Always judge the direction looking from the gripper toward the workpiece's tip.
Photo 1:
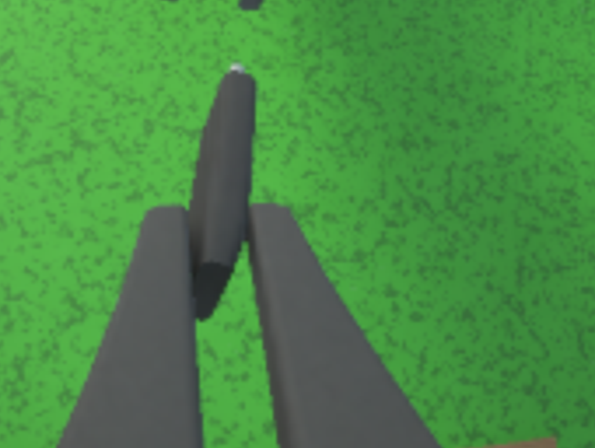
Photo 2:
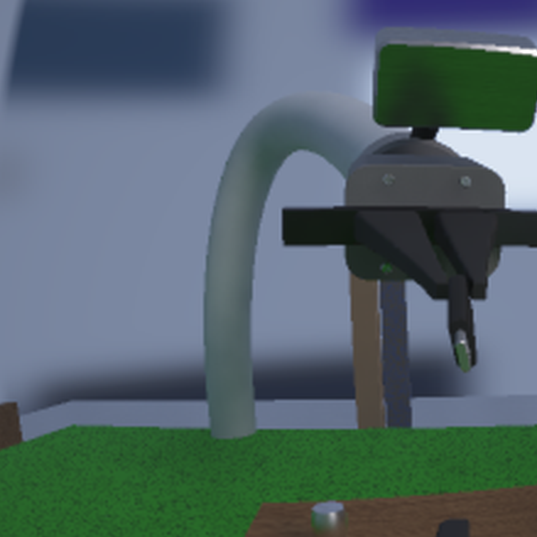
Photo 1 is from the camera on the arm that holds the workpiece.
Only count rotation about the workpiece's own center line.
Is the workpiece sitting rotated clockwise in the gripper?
Yes
